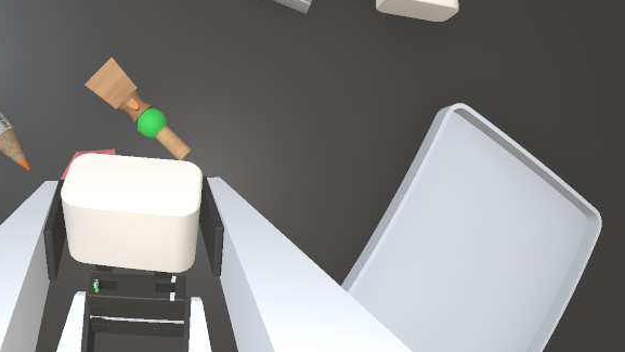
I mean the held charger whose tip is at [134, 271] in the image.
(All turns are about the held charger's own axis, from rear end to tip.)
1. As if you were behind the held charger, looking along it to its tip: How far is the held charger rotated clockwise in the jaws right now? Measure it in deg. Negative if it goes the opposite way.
9.4

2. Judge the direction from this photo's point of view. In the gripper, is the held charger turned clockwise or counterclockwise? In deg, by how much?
9.4 degrees clockwise

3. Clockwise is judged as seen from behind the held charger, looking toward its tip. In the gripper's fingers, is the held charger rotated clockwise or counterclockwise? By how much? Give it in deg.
9.4 degrees clockwise
